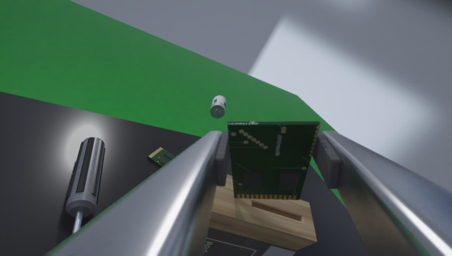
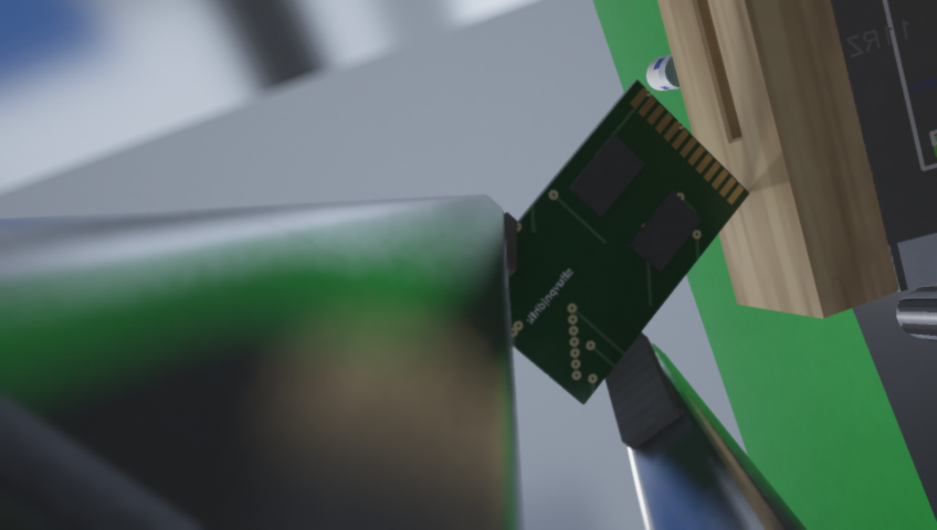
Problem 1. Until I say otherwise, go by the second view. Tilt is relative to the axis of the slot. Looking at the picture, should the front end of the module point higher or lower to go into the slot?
lower

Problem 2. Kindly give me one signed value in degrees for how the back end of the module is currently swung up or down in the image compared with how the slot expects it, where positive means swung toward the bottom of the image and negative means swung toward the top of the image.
+32.4°

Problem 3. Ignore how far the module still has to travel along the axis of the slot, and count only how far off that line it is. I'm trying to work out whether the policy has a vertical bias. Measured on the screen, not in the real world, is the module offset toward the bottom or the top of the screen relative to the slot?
Bottom

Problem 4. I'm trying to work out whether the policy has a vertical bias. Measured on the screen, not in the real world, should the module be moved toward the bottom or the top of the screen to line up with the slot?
Top
